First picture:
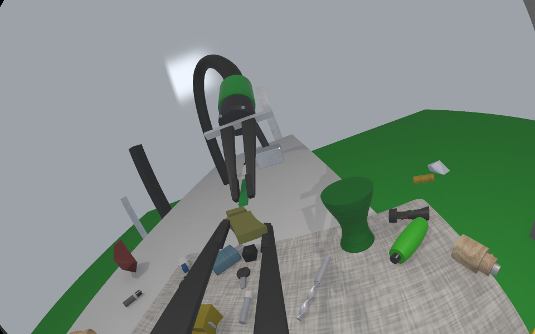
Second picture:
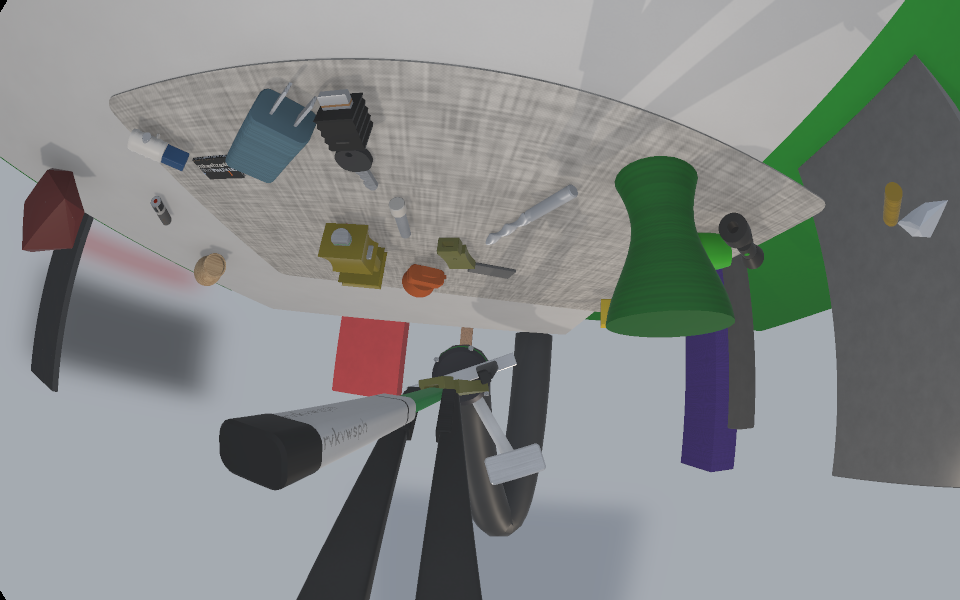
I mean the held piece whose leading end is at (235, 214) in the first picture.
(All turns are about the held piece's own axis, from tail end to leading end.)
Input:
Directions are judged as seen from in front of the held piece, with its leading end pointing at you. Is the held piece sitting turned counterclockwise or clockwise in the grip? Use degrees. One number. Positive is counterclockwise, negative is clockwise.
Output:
-12.6
